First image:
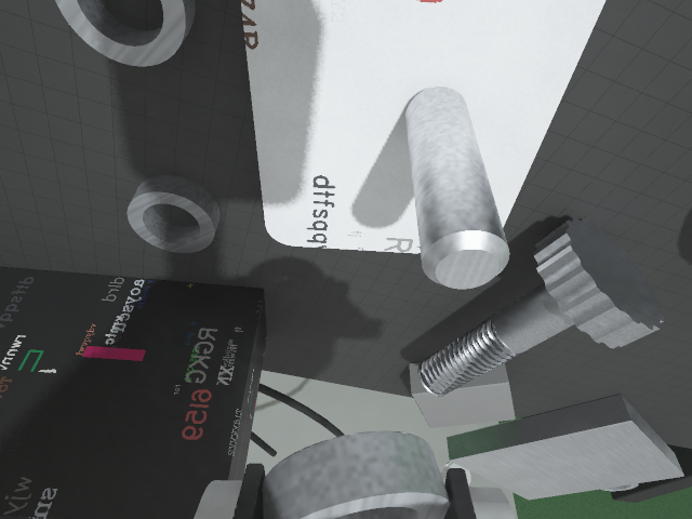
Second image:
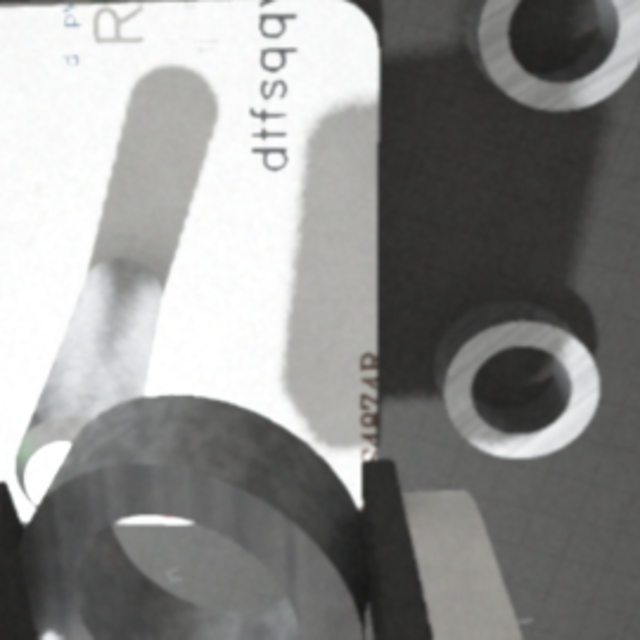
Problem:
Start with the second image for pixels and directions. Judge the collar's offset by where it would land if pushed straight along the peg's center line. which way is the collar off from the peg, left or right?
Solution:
right

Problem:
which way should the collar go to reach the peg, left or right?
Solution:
left

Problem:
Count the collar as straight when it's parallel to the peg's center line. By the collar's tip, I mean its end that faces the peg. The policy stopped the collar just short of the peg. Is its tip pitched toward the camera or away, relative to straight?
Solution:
Its tip is pitched toward the camera.

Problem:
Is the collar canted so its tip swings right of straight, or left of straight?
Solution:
Right

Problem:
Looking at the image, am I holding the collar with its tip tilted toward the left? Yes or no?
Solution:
No

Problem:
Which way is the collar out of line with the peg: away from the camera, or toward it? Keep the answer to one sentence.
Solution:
It is out of line toward the camera.
